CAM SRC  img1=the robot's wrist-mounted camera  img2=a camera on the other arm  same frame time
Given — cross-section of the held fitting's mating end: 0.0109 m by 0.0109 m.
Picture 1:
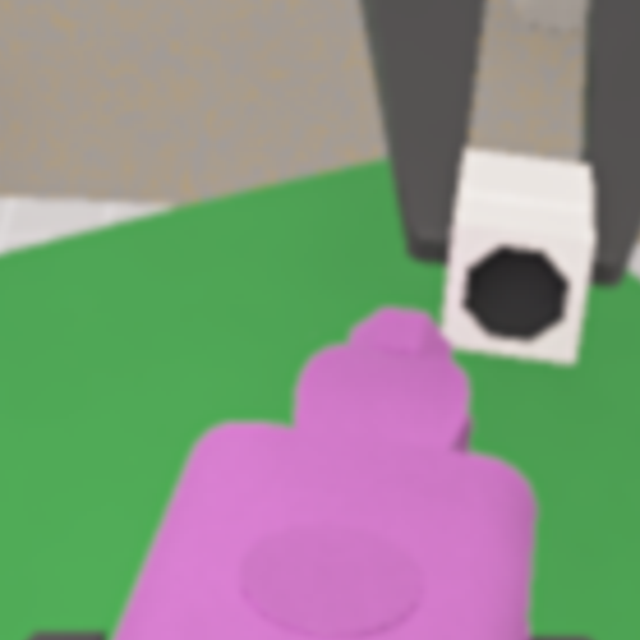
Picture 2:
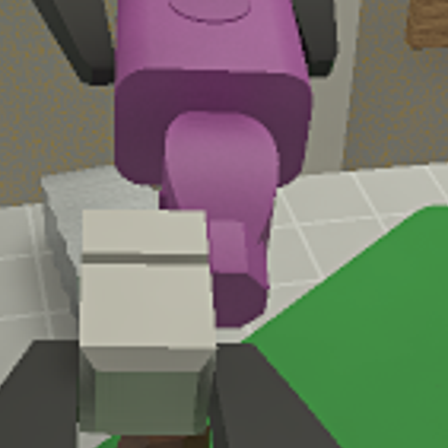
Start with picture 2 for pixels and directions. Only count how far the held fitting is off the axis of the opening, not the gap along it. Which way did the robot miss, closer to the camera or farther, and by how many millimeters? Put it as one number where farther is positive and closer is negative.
+10 mm
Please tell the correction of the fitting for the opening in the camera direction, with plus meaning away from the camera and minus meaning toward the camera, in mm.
-10 mm
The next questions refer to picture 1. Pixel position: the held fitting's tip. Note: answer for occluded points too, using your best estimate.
(401, 352)
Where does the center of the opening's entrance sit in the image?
(515, 294)
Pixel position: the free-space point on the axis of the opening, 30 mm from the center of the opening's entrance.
(505, 437)
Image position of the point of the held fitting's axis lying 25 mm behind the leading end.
(373, 473)
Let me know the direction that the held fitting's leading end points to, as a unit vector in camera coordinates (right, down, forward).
[0.19, -0.60, 0.78]
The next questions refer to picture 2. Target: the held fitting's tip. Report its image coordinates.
(226, 301)
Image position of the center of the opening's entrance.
(141, 254)
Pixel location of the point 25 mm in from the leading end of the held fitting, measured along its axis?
(216, 181)
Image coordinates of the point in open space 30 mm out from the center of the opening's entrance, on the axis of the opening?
(137, 114)
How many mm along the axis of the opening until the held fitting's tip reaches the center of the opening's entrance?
1 mm
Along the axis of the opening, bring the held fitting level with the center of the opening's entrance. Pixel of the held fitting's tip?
(226, 304)
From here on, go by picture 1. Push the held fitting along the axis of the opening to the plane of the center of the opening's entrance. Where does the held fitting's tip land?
(401, 350)
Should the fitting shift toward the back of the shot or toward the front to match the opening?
Toward the front
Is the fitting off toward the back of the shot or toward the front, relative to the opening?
Toward the back
